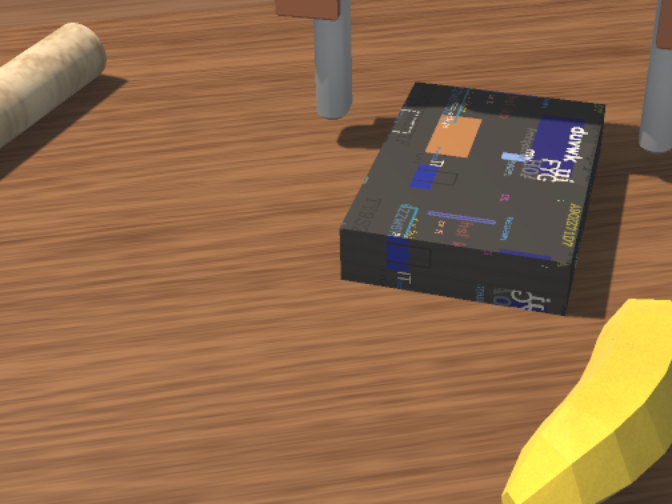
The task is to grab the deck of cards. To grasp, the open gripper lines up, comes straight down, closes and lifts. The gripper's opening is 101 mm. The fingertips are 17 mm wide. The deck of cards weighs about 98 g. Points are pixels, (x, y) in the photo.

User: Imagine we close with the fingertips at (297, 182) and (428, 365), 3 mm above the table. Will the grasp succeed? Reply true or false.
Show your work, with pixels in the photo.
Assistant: Way in: clear.
The fingers overlap it by 16 mm from their tips.
They only catch its edge, so the first finger pushes it aside.
Answer: false
